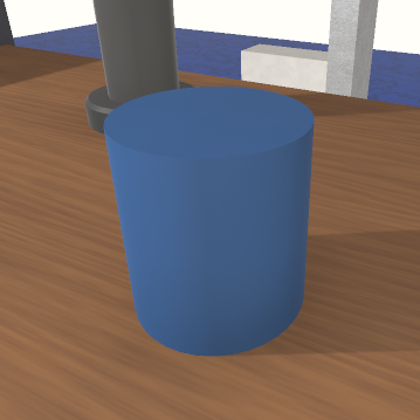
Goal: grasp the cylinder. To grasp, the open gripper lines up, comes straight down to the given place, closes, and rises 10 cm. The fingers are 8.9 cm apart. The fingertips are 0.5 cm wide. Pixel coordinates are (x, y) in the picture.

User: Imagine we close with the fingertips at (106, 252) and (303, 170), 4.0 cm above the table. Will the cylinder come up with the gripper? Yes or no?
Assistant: Yes
